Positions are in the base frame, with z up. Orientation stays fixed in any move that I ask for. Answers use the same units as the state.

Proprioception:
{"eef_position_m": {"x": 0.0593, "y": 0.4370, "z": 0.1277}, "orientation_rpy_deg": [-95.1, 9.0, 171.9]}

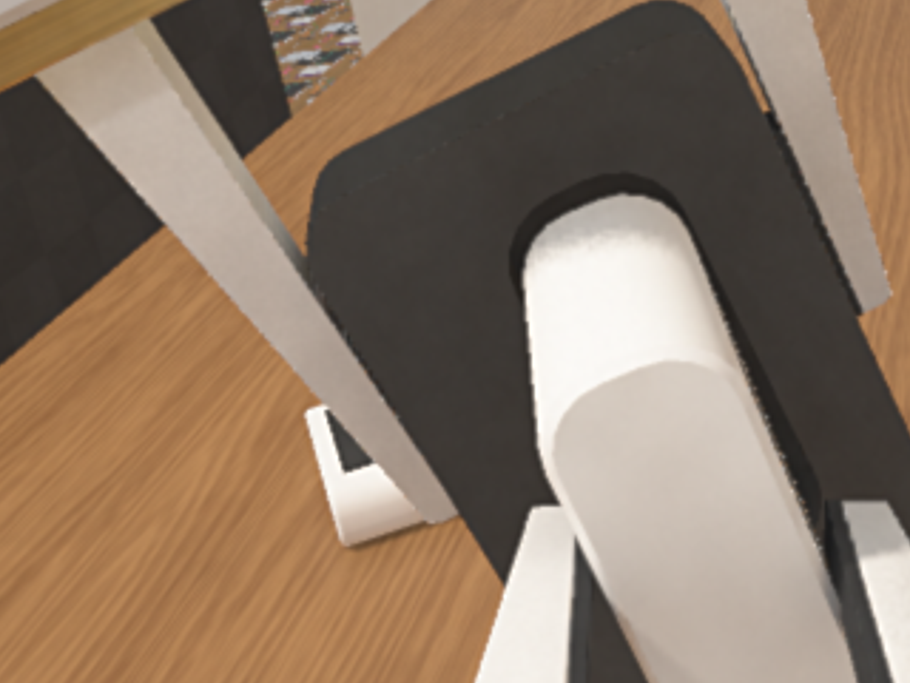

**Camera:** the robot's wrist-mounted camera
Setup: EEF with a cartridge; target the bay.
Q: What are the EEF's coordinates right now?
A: {"x": 0.0593, "y": 0.4370, "z": 0.1277}
